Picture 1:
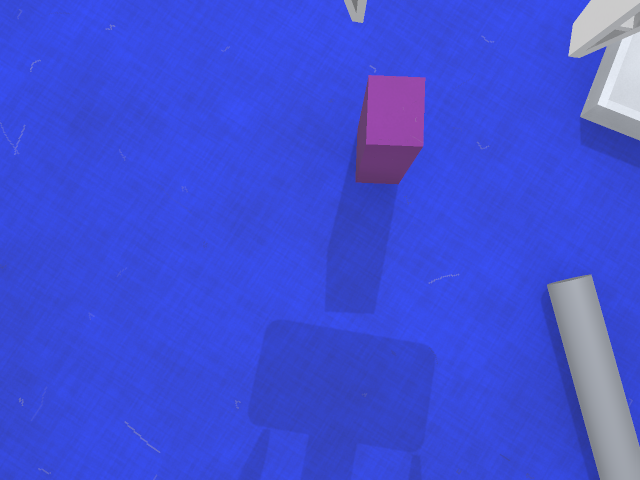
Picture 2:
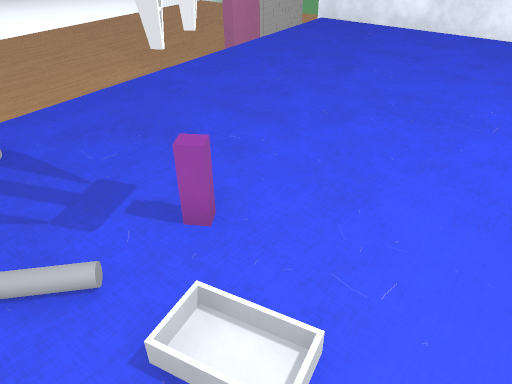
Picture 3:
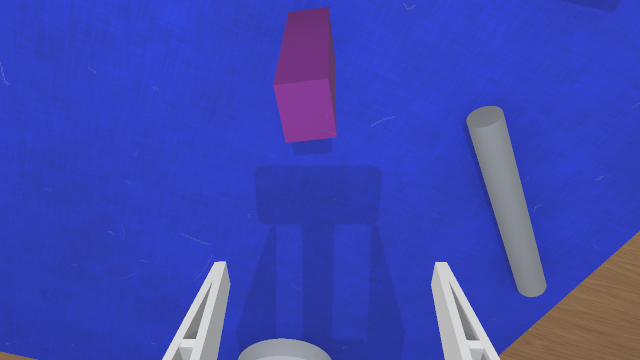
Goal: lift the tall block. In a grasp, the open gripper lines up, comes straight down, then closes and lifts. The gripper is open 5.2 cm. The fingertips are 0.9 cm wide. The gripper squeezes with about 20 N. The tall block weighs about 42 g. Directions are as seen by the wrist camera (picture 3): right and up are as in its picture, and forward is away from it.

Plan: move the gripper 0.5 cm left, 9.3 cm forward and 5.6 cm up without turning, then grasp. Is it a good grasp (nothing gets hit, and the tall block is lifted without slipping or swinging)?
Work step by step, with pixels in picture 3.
Open fingertips: [255, 108] and [372, 108]
Their height above the table: 6.0 cm
Way in: clear.
The fingers overlap it by 2.4 cm from their tips.
Width at the pads: 2.1 cm
Once gripped, the pads press on it head-on.
Weight: about 42 g
Center of mass: [309, 67], 1.2 cm horizontally from the middle of where it's gripped
The pads can hold that.
Answer: Yes

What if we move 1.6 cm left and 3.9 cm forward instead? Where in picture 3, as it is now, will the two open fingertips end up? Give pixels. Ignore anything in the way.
[202, 250] and [357, 250]

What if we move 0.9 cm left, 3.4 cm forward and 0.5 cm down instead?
[220, 267] and [380, 267]

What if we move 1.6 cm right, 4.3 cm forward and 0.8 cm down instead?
[297, 273] and [448, 273]

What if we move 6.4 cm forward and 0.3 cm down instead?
[259, 249] and [394, 249]
